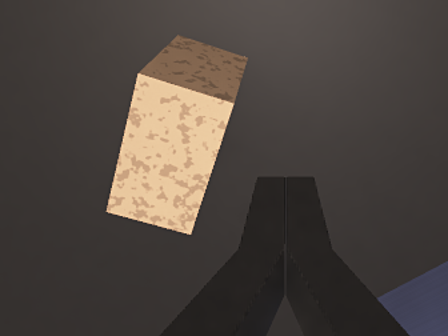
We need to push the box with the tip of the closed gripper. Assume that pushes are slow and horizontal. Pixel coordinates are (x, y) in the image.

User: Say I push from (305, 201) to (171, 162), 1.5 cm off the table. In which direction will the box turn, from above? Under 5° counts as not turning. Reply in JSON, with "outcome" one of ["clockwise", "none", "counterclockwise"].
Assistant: {"outcome": "clockwise"}
